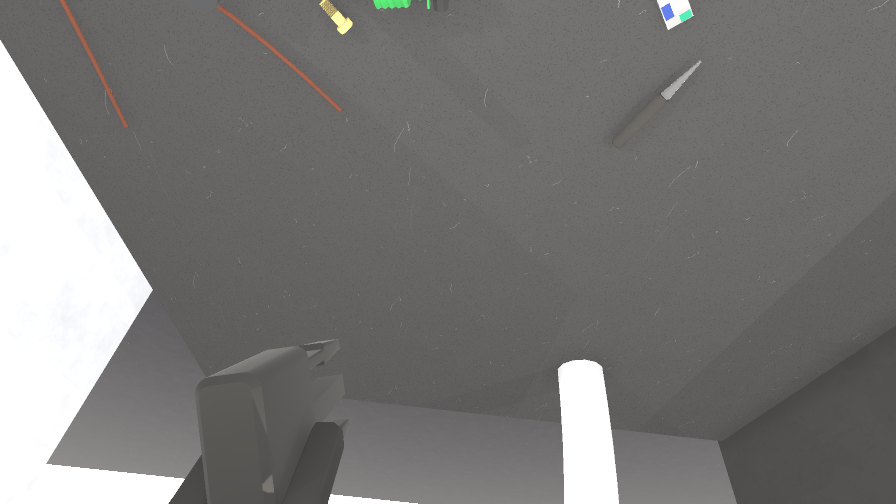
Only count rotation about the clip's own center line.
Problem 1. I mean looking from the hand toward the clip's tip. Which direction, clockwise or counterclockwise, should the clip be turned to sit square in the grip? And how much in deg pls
8° clockwise
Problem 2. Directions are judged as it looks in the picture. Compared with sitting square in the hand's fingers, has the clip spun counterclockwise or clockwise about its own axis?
Counterclockwise
